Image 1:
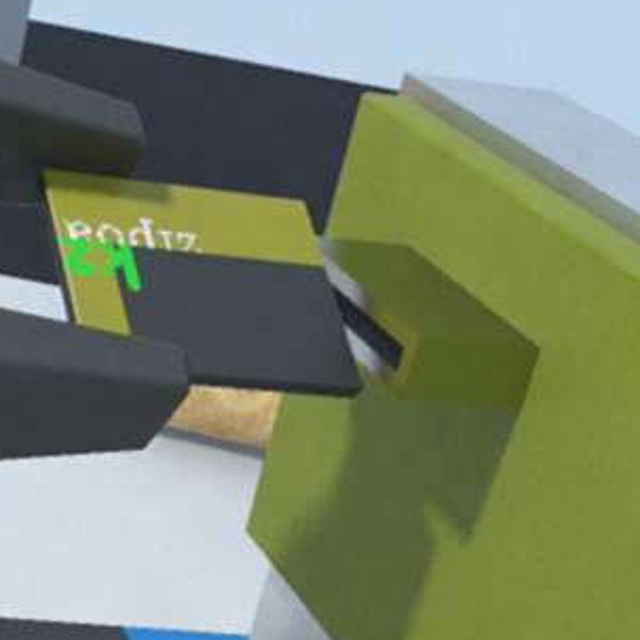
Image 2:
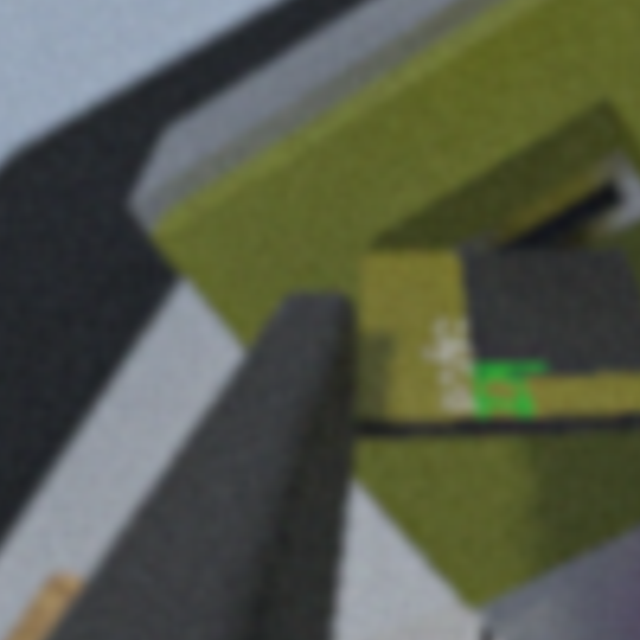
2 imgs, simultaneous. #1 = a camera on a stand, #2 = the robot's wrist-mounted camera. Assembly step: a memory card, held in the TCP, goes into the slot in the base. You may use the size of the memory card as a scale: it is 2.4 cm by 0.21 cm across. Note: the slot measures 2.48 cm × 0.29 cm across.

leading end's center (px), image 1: (329, 297)
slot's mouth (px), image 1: (347, 312)
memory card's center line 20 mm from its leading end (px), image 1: (164, 280)
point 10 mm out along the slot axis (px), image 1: (261, 304)
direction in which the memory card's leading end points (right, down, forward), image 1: [0.93, 0.10, 0.35]
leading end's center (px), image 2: (493, 261)
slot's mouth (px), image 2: (507, 256)
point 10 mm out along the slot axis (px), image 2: (509, 307)
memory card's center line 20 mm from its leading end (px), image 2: (509, 354)
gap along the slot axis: 0.002 m
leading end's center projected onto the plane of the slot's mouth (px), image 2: (493, 251)
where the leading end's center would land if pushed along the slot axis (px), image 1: (346, 299)

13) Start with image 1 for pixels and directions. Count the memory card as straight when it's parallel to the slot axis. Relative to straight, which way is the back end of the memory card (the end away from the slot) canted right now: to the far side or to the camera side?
Camera side

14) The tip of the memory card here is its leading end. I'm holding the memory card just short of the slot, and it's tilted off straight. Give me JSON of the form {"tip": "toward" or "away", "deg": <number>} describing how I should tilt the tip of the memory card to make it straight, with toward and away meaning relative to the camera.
{"tip": "toward", "deg": 6}

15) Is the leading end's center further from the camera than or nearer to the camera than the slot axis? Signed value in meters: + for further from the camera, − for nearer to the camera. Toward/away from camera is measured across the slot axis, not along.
0.000

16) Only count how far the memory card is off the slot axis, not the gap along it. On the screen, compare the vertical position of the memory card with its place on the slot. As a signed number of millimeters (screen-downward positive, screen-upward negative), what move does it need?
+1 mm

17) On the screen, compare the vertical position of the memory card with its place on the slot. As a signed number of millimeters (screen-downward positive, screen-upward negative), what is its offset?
-1 mm

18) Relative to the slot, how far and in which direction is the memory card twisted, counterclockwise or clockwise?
It's twisted 33° clockwise.

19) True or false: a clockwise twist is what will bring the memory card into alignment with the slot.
False

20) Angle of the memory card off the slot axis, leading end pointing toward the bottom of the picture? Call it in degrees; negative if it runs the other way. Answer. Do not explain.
0
